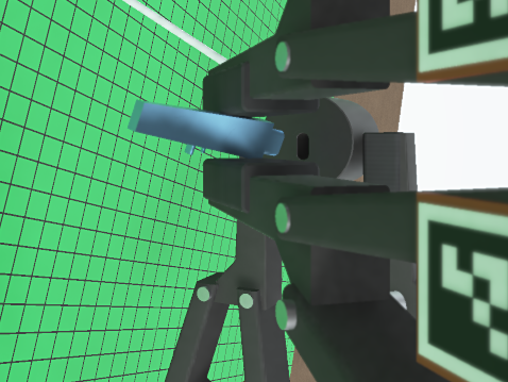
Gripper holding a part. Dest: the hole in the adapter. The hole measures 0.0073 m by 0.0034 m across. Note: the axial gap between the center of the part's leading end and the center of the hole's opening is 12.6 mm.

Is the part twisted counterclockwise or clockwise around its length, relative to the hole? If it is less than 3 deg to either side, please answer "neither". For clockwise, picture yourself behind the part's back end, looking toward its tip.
clockwise
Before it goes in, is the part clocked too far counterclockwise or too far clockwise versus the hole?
clockwise
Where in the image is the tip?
(277, 143)
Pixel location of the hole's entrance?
(302, 146)
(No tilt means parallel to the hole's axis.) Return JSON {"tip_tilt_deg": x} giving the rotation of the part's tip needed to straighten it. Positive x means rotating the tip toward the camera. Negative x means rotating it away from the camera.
{"tip_tilt_deg": -3}
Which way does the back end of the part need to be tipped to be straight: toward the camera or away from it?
The back end needs to be tipped toward the camera.
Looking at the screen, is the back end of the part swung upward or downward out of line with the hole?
upward
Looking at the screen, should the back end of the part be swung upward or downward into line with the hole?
downward
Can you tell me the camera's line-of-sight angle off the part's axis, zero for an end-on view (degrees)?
26 deg
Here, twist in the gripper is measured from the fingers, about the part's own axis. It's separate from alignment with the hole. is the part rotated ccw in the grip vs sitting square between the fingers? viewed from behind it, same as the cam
no
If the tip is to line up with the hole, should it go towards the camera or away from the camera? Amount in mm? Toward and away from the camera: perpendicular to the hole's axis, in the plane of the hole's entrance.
towards, 2 mm
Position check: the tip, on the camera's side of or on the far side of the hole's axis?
far side
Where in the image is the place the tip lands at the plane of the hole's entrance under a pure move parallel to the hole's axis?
(294, 142)
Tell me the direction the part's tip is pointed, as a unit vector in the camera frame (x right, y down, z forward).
[0.56, 0.09, 0.82]
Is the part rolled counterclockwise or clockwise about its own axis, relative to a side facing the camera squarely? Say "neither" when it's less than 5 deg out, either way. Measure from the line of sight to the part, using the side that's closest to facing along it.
clockwise
